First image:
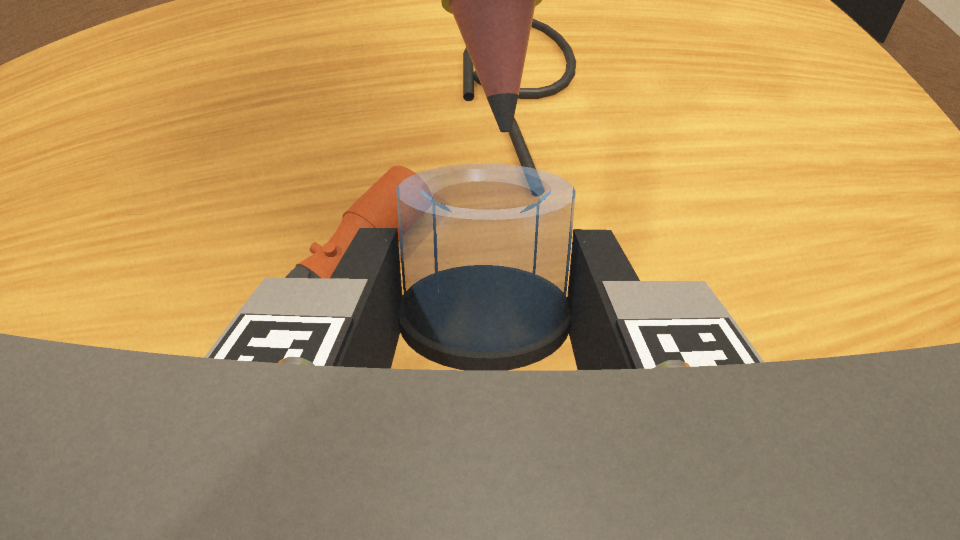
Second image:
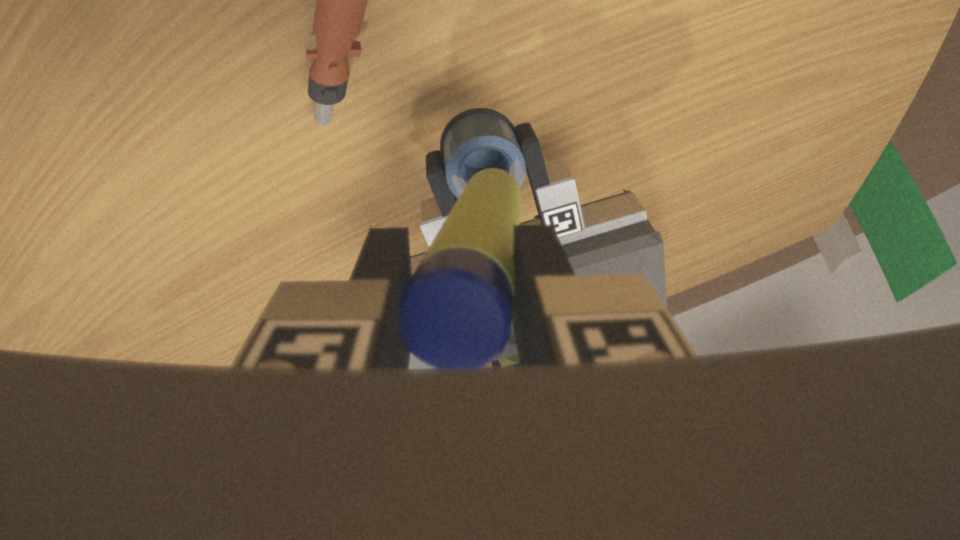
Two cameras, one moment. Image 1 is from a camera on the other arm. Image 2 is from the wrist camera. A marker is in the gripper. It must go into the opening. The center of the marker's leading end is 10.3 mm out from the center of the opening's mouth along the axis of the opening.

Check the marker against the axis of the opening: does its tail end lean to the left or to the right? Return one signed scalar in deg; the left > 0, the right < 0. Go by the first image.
6
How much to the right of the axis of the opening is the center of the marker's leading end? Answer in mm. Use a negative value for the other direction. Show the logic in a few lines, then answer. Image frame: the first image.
Leading end at [505, 131], opening at [486, 186]
Gap along the axis ≈ 10.3 mm
Pushed straight in, it lands at [504, 186]
Its miss has a component of 18.4 px to the right
Scale that way ≈ 5.5 px/mm
Offset = 18.4 / 5.5 = 3.3 mm
=> 3.3
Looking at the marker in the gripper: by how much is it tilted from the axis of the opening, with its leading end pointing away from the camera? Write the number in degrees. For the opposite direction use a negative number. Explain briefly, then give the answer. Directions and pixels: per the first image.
If it were straight, the marker would be seen about 78° from end-on
It's seen about 98° from end-on
Its tail end leans 98 - 78 = 20° further from the camera, so its leading end points nearer to the camera
=> -20
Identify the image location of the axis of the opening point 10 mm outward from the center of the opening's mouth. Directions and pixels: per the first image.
[486, 133]
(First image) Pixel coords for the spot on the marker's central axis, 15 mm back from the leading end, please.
[498, 50]
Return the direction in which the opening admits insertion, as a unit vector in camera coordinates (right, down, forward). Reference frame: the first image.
[-0.01, 0.89, 0.46]
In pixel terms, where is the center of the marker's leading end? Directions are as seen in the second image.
[497, 181]
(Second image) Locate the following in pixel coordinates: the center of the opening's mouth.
[486, 172]
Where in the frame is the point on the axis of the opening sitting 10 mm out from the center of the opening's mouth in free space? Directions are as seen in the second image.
[489, 184]
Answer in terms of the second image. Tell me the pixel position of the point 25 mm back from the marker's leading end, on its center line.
[492, 195]
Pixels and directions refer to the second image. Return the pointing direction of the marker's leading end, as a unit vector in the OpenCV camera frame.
[0.09, -0.36, 0.93]
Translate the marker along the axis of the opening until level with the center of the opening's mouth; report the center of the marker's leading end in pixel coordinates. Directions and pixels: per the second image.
[493, 169]
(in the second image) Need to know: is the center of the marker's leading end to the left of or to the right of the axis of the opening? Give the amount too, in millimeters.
right, 3.3 mm
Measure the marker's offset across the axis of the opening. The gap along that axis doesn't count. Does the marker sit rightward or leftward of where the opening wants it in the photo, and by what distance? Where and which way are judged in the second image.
Rightward, 3.3 mm
